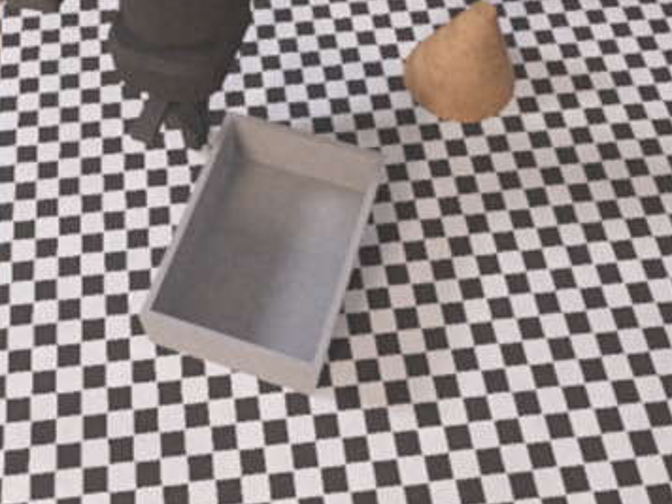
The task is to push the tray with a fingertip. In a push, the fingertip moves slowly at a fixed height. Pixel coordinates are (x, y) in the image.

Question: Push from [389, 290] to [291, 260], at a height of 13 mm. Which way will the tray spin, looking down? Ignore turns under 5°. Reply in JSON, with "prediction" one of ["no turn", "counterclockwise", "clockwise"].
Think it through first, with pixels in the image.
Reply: In the image, it goes mostly left.
The center of mass is at [268, 252].
The push's line passes through the center of mass.
Pushing left, through the center of mass, slides it with almost no turn.
Answer: {"prediction": "no turn"}
